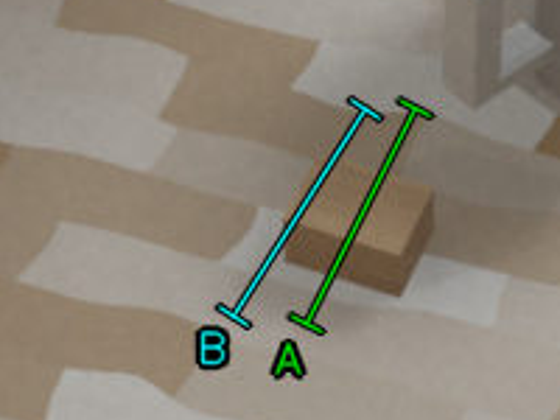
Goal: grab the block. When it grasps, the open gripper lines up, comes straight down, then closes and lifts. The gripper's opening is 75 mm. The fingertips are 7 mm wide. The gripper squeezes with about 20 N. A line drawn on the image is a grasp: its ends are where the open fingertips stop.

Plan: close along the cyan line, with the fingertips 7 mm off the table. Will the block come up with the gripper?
Yes
